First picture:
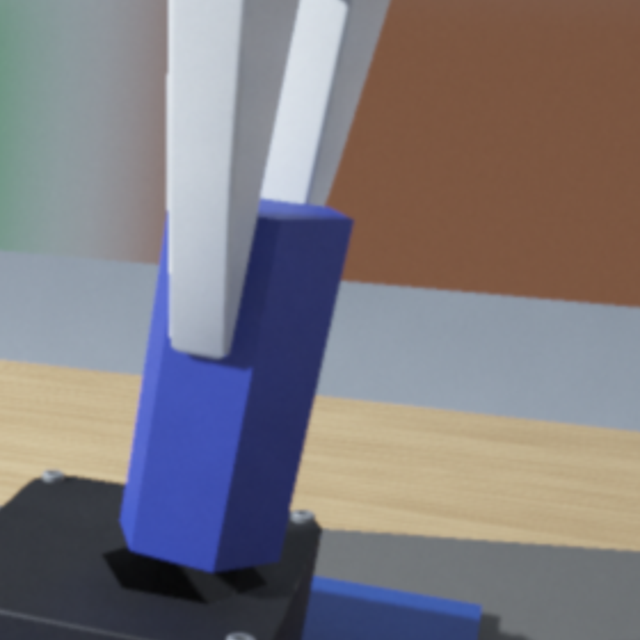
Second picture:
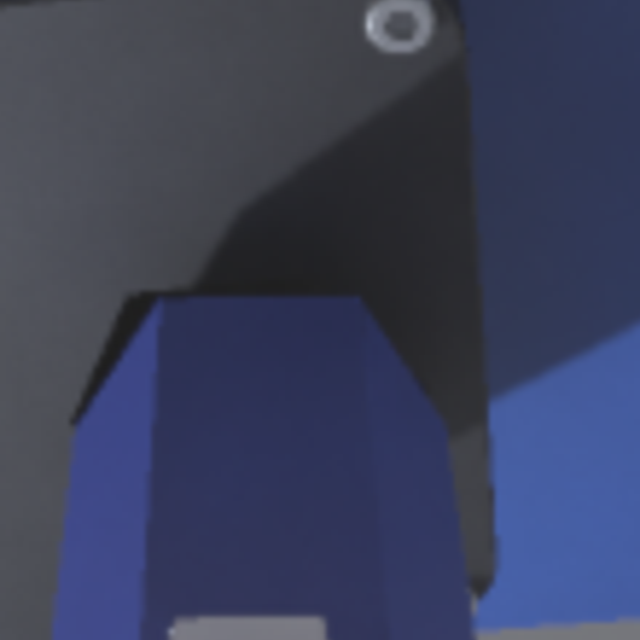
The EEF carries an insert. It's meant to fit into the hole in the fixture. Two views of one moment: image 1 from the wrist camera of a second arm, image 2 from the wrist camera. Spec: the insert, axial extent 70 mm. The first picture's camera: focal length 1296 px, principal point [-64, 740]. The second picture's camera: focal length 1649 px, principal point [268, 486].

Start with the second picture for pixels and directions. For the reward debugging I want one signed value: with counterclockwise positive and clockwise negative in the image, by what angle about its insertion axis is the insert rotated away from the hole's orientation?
-7.6°
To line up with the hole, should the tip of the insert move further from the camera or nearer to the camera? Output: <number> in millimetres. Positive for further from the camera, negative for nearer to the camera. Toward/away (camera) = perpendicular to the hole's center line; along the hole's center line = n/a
2.9
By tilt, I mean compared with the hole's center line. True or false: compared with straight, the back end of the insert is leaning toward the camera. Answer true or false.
true
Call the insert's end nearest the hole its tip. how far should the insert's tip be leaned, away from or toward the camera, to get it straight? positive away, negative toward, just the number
-2.9°
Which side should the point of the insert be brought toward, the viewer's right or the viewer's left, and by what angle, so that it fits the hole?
The viewer's right, 1.6°
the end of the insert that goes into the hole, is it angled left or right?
left
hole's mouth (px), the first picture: [182, 568]
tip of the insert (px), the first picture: [197, 540]
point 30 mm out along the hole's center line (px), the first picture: [200, 437]
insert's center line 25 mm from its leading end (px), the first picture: [218, 429]
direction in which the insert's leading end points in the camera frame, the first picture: [-0.08, 0.87, 0.49]
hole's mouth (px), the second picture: [247, 407]
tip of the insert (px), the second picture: [260, 428]
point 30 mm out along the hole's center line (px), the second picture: [238, 628]
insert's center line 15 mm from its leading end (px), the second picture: [262, 531]
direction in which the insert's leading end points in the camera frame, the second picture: [-0.01, -0.68, 0.74]
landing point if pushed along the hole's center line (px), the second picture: [261, 387]
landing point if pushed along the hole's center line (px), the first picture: [194, 566]
